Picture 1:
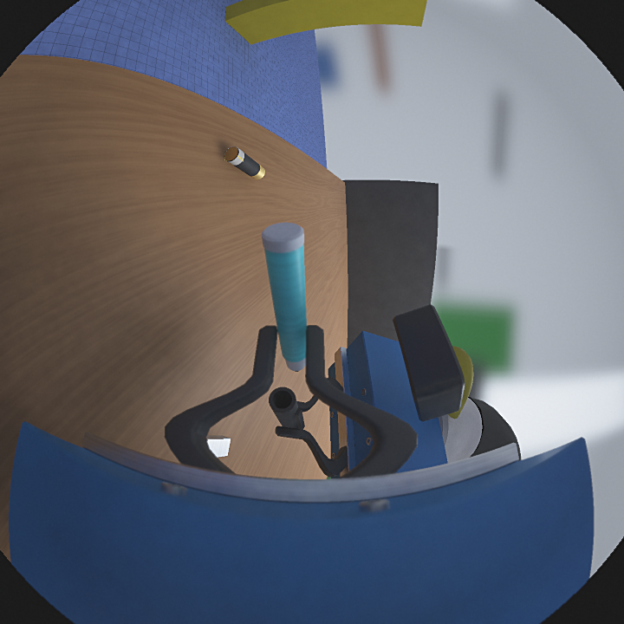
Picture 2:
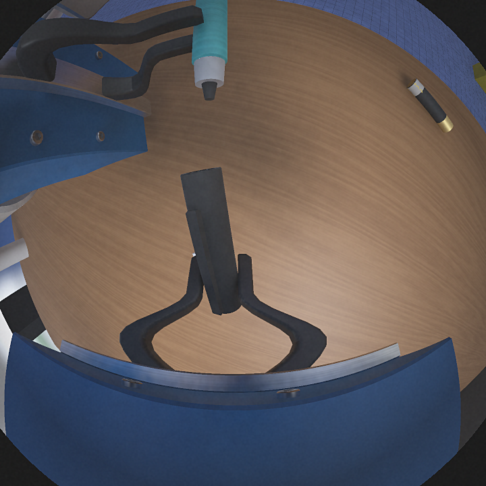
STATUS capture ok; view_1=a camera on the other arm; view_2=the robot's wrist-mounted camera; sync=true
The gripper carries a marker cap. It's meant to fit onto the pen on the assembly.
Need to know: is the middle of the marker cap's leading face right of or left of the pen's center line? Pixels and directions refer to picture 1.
Left
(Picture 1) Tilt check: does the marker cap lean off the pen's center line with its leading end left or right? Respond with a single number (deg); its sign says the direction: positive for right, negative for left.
-1
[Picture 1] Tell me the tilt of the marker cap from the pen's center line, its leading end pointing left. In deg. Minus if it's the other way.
1
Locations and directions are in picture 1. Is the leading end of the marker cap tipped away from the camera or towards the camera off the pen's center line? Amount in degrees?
Towards, 6°
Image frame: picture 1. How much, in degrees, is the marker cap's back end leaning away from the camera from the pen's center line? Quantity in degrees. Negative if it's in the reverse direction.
6
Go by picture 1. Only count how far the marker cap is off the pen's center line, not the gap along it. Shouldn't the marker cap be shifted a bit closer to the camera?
No
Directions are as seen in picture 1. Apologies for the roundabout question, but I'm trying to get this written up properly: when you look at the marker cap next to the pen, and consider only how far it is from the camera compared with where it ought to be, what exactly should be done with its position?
Move it farther from the camera
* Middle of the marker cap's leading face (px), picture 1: (282, 399)
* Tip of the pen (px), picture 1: (296, 369)
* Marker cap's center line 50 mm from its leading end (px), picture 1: (291, 422)
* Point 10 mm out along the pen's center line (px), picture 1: (298, 380)
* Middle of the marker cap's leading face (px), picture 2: (200, 170)
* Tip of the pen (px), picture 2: (209, 99)
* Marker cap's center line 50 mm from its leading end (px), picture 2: (224, 293)
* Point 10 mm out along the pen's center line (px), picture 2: (210, 132)
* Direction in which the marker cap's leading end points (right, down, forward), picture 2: [-0.13, -0.89, -0.44]
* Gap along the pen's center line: 21.1 mm
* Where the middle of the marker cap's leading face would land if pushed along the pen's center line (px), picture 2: (198, 108)
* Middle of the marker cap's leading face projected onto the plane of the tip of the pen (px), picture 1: (276, 378)
